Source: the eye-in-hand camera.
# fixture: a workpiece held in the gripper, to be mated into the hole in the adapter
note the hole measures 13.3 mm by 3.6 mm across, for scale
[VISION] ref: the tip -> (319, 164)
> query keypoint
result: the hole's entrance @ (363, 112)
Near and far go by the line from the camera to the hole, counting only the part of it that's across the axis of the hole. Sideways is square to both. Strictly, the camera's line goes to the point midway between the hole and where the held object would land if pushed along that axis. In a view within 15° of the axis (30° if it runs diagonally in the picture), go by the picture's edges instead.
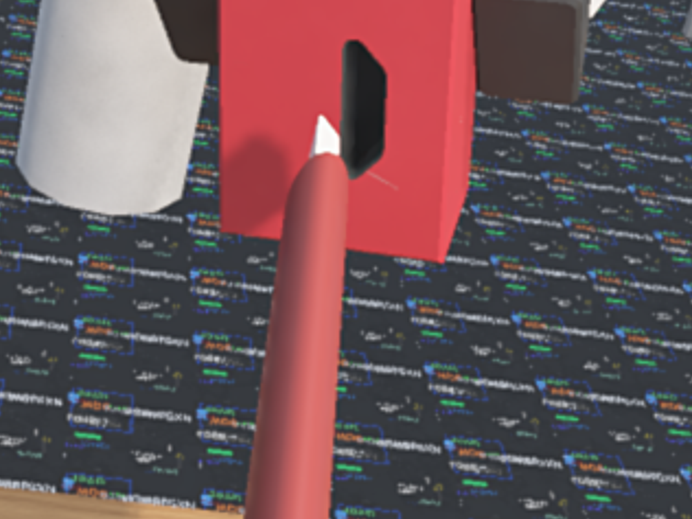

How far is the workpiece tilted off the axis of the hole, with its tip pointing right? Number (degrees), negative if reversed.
-15
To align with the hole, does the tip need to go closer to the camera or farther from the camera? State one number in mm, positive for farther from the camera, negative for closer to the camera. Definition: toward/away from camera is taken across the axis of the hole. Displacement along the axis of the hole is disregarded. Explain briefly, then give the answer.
Tip at (319, 164), hole at (363, 112)
Gap along the axis ≈ 3.6 mm
Pushed straight in, it lands at (328, 147)
Its miss has a component of 46.9 px farther from the camera
Scale that way ≈ 9.85 px/mm
Offset = 46.9 / 9.85 = 4.8 mm
Final answer: -4.8
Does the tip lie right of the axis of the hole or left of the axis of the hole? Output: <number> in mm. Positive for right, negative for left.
-1.3
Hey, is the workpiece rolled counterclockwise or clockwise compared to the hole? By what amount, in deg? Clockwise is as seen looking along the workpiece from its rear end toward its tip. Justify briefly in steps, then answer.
Across its tip, its midline runs from (308, 162) to (331, 166)
Matched to the hole, that would run from (307, 164) to (331, 164)
So it's rolled about 12° clockwise
Final answer: 12° clockwise
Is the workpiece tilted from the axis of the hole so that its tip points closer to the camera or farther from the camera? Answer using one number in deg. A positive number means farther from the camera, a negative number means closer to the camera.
-11
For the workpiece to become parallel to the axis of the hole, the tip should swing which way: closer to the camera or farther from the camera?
Farther
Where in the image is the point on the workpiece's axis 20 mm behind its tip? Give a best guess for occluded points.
(302, 336)
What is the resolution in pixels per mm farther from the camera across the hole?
10.0
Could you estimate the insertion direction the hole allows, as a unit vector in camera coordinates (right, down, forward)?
[0.28, -0.41, 0.87]
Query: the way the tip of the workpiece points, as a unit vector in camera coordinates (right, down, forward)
[0.11, -0.66, 0.75]
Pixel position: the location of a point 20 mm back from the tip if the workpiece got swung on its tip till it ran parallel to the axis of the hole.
(259, 277)
